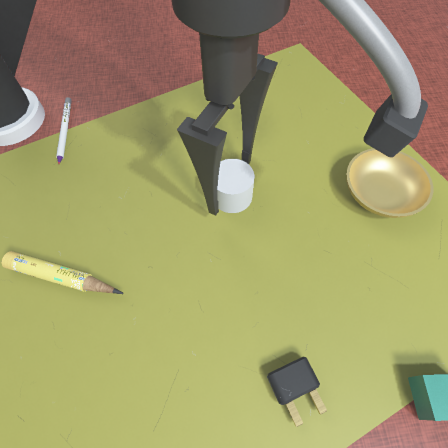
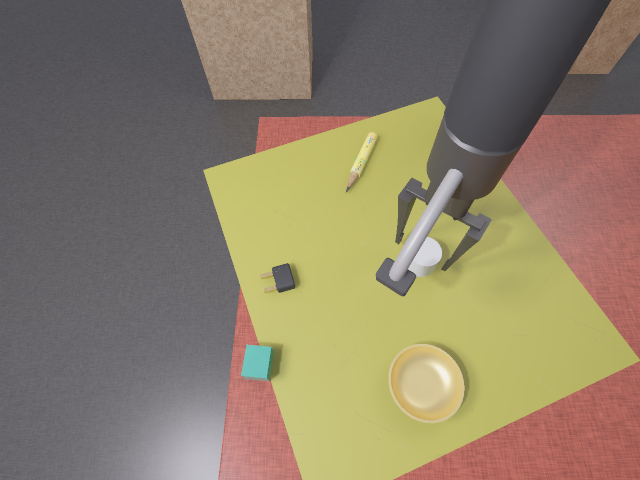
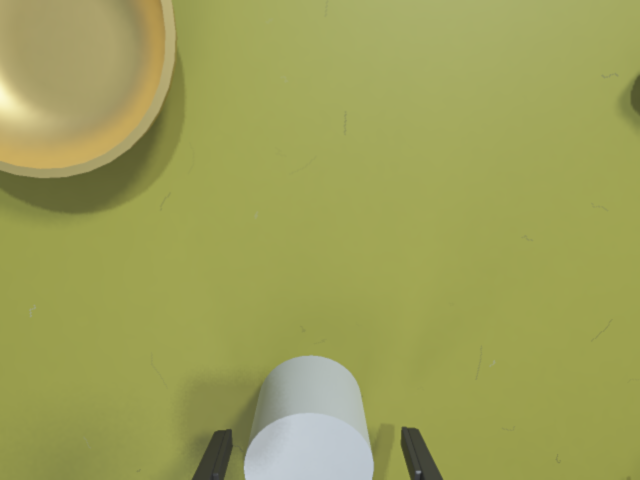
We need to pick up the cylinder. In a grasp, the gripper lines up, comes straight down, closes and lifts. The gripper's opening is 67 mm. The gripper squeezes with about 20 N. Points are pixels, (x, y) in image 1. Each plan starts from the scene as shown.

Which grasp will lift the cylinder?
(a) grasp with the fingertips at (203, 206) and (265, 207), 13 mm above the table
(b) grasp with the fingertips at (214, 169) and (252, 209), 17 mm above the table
(b)

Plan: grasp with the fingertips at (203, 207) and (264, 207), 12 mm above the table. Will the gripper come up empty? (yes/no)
yes

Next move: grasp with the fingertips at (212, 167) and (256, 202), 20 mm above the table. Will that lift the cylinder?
Yes.

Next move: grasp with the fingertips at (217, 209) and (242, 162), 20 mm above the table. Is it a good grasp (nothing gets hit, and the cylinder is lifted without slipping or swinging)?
Yes

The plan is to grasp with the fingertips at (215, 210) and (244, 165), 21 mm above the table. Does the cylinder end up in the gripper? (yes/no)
yes

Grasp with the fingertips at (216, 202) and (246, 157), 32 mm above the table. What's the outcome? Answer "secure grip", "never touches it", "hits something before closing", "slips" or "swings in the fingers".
secure grip
